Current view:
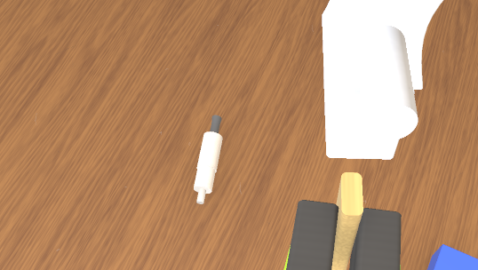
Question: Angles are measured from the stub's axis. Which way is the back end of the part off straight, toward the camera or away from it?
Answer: Away from the camera, by 3°.
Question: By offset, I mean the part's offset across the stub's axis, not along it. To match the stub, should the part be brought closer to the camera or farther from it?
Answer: Farther
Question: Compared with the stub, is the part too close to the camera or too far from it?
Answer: Too close
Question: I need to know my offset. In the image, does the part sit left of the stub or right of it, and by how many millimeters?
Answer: Left of it, 1.8 mm
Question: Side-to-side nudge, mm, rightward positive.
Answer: 1.8 mm
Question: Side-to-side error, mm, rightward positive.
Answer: -1.8 mm
